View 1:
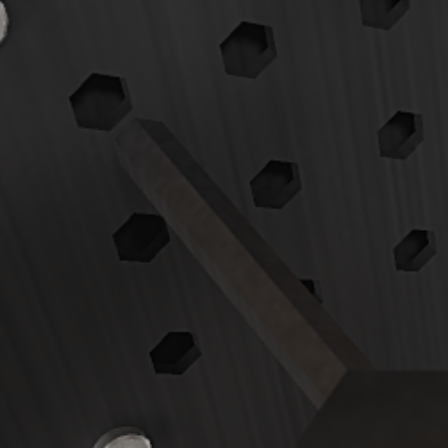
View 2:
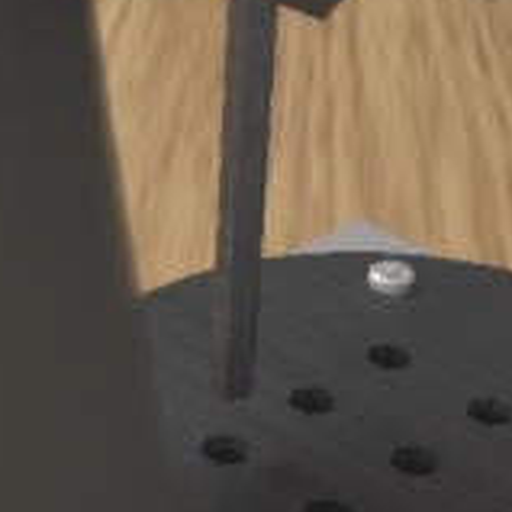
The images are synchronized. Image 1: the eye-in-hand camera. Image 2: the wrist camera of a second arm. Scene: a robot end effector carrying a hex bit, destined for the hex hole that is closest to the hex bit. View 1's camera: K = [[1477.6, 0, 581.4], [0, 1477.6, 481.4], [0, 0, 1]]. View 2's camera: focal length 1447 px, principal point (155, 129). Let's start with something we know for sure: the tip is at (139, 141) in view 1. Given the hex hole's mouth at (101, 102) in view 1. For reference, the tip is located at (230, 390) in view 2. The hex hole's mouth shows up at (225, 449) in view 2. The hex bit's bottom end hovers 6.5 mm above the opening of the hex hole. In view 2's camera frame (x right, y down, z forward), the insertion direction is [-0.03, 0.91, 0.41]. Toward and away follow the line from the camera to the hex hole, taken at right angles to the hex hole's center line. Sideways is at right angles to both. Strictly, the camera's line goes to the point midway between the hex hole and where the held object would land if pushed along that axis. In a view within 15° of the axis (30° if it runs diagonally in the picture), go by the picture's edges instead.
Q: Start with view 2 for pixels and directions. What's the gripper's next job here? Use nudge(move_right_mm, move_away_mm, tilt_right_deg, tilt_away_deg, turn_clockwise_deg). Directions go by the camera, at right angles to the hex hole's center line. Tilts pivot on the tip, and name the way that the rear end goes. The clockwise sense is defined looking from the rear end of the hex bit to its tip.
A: nudge(-0.1, -0.3, 0, 0, 0)
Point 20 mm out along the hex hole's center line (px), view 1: (214, 239)
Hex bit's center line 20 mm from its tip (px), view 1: (261, 287)
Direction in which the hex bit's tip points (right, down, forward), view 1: [-0.57, -0.61, 0.55]
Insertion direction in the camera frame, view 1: [-0.57, -0.61, 0.55]
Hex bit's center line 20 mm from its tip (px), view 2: (241, 199)
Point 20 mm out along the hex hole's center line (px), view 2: (236, 266)
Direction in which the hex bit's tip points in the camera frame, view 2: [-0.03, 0.91, 0.41]
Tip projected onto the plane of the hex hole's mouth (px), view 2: (227, 447)
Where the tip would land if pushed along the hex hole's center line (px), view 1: (105, 100)
